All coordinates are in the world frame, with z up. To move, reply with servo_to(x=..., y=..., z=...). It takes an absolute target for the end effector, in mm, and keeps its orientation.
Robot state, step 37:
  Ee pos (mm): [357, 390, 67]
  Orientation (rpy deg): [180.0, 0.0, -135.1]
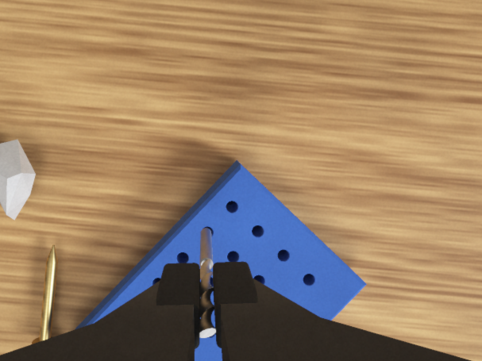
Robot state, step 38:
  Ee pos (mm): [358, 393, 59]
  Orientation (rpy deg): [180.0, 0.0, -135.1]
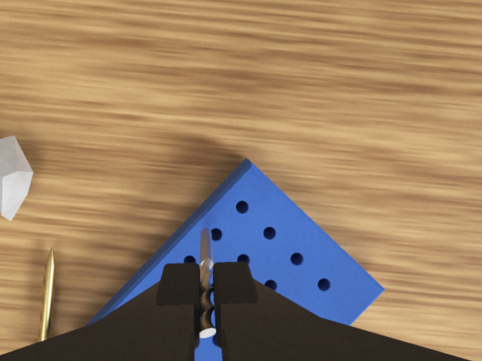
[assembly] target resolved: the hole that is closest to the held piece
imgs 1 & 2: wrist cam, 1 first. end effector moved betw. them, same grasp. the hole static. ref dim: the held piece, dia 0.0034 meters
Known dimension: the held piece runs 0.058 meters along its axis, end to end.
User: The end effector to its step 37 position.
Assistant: servo_to(x=357, y=390, z=67)
